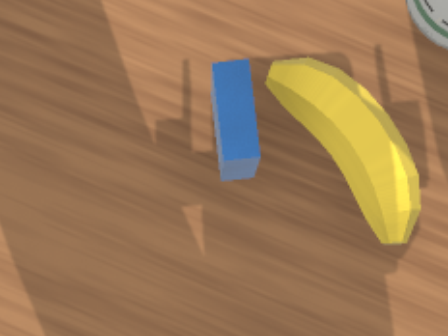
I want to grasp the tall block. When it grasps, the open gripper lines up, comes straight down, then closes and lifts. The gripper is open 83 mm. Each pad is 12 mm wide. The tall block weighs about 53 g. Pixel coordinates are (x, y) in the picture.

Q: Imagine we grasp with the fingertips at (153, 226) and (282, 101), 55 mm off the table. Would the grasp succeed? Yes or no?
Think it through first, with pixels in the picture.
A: Way in: clear.
The fingers overlap it by 24 mm from their tips.
They only catch its edge, so the first finger pushes it aside.
Answer: No
